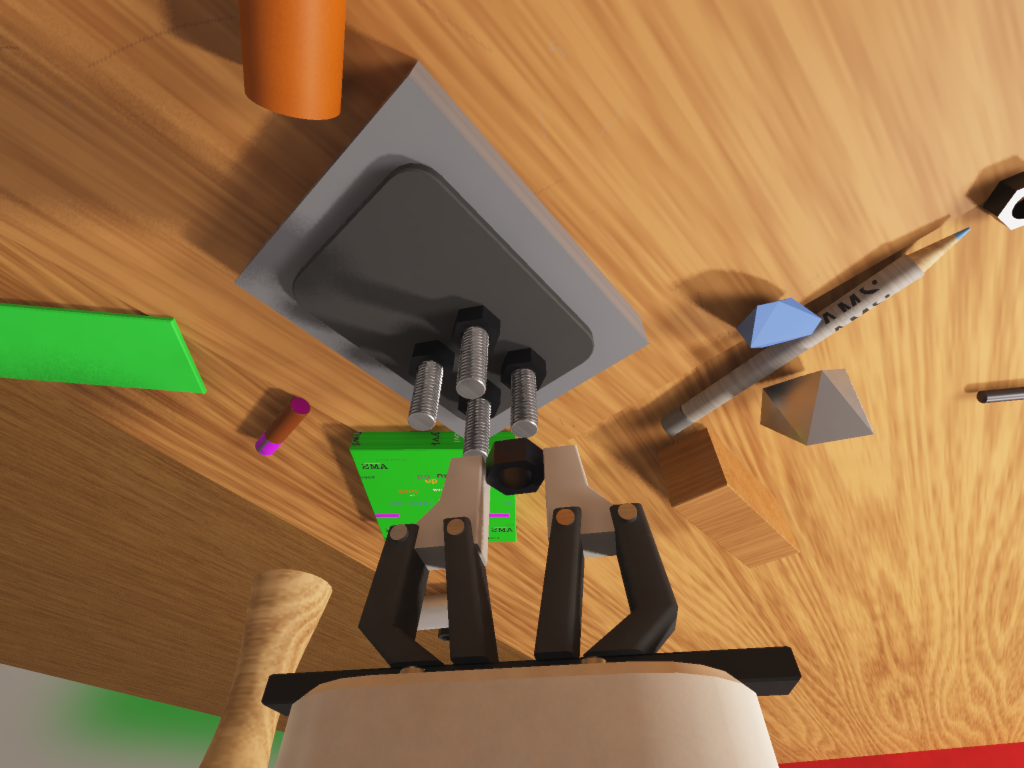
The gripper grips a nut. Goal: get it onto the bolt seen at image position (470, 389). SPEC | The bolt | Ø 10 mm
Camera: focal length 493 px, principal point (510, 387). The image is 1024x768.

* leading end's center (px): (515, 455)
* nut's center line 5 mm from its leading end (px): (515, 468)
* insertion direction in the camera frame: [0.00, -0.70, 0.72]
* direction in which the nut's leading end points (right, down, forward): [0.00, -0.70, 0.72]
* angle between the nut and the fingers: 0 deg
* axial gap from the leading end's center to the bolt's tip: 22.6 mm
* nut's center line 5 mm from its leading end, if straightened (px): (515, 468)
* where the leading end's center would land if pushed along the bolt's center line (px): (515, 401)

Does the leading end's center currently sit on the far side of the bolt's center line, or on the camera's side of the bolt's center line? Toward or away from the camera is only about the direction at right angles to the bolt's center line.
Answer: far side

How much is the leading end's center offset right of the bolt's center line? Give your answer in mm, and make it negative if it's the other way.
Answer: 14.9

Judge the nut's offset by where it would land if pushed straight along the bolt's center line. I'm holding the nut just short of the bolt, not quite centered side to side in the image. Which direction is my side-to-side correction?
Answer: Leftward.
